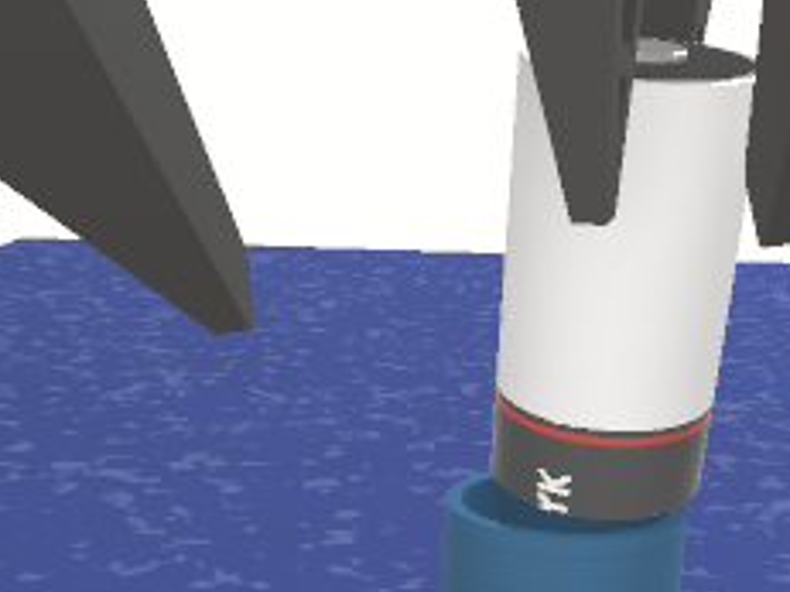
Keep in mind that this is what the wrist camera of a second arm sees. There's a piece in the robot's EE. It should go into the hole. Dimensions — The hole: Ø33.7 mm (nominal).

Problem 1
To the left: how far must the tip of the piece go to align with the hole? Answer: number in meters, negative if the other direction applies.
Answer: 0.0043
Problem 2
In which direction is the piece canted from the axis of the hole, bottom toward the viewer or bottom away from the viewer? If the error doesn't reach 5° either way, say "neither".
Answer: Away
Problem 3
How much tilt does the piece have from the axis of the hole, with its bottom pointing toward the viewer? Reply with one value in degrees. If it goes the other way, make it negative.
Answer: -10
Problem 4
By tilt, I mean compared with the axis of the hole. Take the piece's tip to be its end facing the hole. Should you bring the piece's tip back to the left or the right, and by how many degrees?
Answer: The right, 2°
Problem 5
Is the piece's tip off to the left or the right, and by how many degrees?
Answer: The left, 2°
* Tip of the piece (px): (594, 472)
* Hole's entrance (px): (565, 500)
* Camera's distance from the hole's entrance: 21.6 cm
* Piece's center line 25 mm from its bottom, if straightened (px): (606, 311)
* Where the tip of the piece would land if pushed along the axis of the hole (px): (592, 504)
